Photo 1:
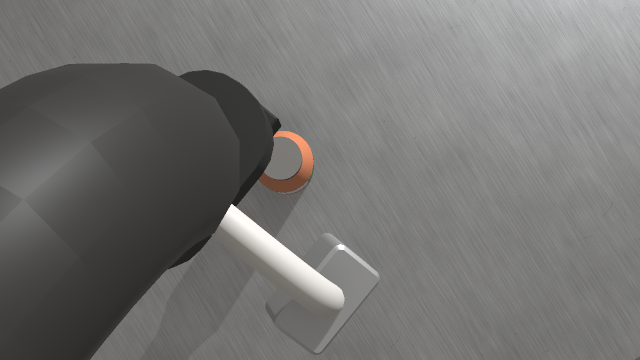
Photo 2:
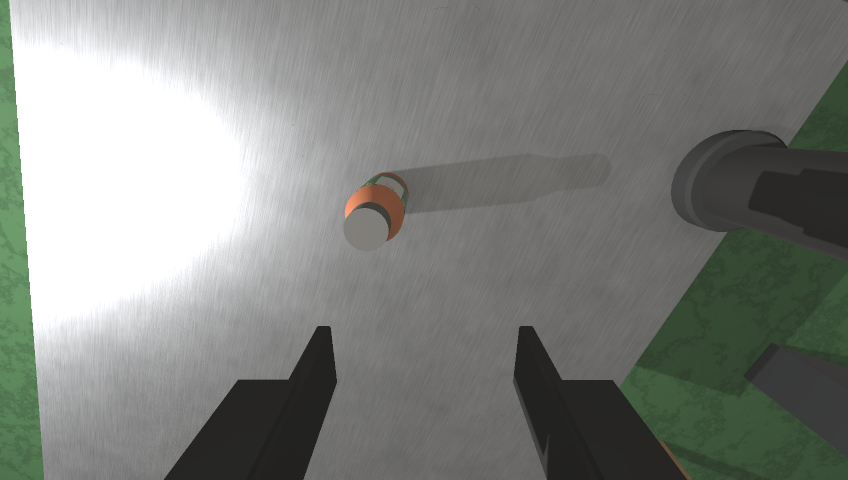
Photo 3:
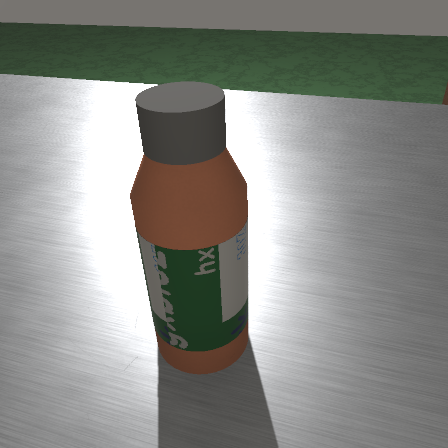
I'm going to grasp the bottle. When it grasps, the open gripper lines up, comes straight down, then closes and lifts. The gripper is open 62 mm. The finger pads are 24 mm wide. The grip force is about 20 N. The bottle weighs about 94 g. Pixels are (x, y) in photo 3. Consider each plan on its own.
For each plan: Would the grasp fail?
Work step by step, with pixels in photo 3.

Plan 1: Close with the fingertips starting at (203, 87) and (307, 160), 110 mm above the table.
Way in: a finger hits the bottle at (186, 83).
Answer: Yes.

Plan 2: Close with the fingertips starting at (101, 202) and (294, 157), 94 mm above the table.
Way in: clear.
The fingers overlap it by 19 mm from their tips.
They meet a corner or a slope.
That's too steep for friction to hold.
Answer: Yes.

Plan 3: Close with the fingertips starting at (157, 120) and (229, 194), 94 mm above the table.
Way in: clear.
The fingers overlap it by 18 mm from their tips.
Width at the pads: 27 mm
Once gripped, the pads press on it head-on.
Weight: about 94 g
Center of mass: (195, 251), 0 mm horizontally from the middle of where it's gripped
The pads can hold that.
Answer: No.

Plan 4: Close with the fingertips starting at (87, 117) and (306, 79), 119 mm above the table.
Way in: clear.
Between the pads: nothing. They close 6 mm short of it.
Answer: Yes.

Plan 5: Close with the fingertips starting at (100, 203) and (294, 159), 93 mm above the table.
Way in: clear.
The fingers overlap it by 19 mm from their tips.
They meet a corner or a slope.
That's too steep for friction to hold.
Answer: Yes.

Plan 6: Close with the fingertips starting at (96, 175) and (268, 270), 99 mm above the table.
Way in: clear.
Between the pads: nothing. They close 9 mm to the side of it.
Answer: Yes.

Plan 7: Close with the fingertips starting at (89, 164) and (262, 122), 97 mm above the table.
Way in: clear.
The fingers overlap it by 16 mm from their tips.
Width at the pads: 27 mm
Once gripped, the pads press on it head-on.
Weight: about 94 g
Center of mass: (195, 251), 0 mm horizontally from the middle of where it's gripped
The pads can hold that.
Answer: No.

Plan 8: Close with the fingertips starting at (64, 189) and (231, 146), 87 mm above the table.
Way in: clear.
The fingers overlap it by 26 mm from their tips.
Width at the pads: 35 mm
Once gripped, the pads press on it about 20° from head-on.
Weight: about 94 g
Center of mass: (195, 251), 6 mm horizontally from the middle of where it's gripped
The pads can hold that.
Answer: No.
